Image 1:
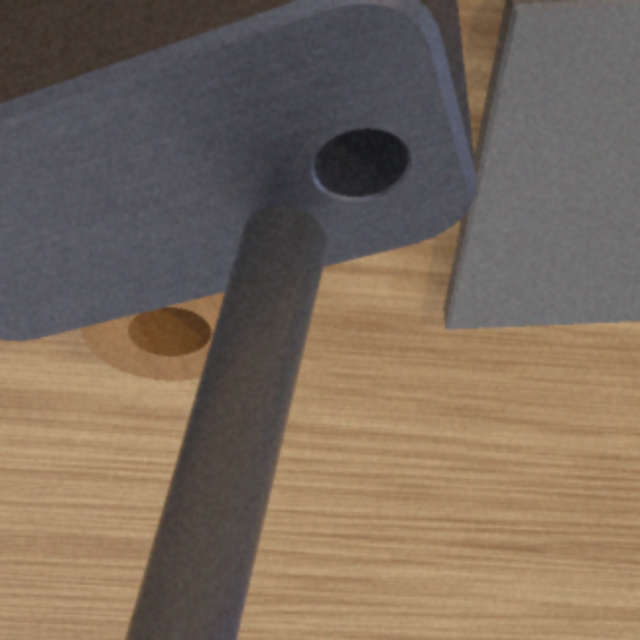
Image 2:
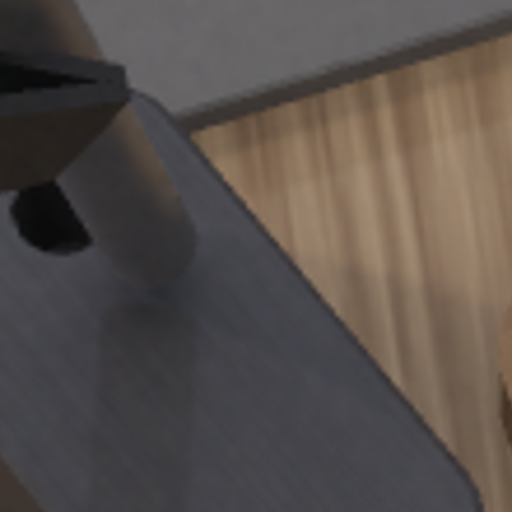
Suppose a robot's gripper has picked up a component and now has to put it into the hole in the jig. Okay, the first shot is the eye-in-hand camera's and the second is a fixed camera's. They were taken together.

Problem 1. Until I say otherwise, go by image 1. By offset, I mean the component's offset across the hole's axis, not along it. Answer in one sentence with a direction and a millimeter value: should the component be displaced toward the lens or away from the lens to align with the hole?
It should be displaced 7 mm toward the lens.
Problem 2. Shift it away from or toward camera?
Toward
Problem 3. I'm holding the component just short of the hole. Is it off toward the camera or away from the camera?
It's off away from the camera.
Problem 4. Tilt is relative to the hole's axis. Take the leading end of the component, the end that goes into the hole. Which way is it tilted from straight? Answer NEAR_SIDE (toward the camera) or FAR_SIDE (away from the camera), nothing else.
FAR_SIDE
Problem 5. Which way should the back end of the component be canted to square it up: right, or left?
It should be canted right.
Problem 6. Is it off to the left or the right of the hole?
left
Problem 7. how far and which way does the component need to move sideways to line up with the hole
9 mm right
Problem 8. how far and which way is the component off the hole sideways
9 mm left
